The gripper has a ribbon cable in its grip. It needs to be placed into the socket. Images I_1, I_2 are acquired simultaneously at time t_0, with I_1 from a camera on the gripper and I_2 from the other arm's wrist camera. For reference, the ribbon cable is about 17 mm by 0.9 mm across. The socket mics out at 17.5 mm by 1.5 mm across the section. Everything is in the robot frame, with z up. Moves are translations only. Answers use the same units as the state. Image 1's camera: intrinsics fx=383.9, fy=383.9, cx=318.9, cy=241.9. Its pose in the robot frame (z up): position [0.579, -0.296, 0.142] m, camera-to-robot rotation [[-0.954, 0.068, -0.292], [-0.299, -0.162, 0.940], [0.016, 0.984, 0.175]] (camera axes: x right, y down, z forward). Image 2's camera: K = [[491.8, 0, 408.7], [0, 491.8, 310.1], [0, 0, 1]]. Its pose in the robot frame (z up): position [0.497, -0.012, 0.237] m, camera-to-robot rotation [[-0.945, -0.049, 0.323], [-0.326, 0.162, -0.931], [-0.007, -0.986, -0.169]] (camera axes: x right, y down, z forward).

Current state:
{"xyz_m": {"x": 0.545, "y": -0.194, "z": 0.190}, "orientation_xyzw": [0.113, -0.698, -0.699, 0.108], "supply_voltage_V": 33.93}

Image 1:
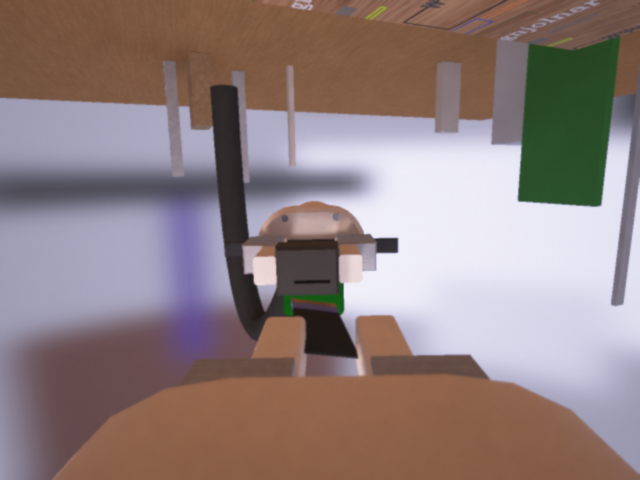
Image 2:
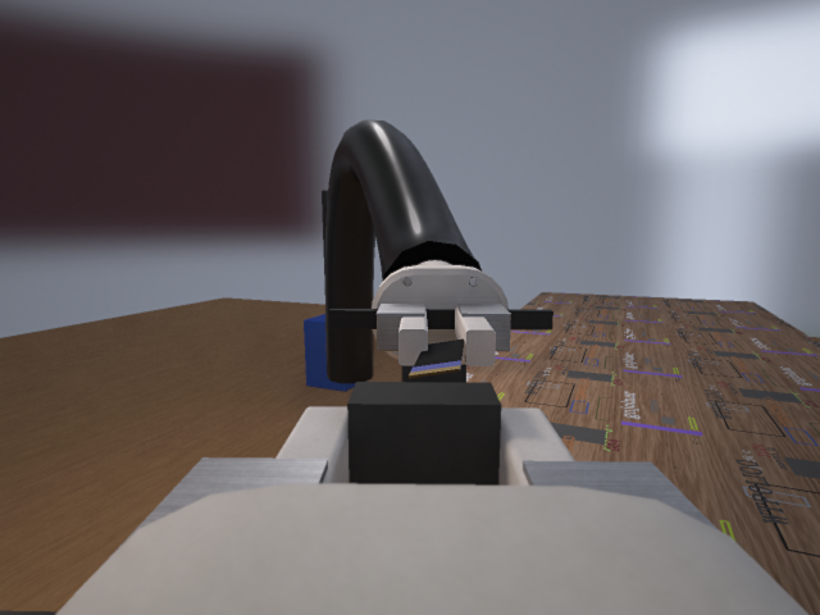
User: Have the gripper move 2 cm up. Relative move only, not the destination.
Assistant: {"x": 0.000, "y": 0.000, "z": 0.020}

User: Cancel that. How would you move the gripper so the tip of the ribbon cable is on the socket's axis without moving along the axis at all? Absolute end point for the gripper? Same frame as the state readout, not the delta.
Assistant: {"x": 0.546, "y": -0.194, "z": 0.194}
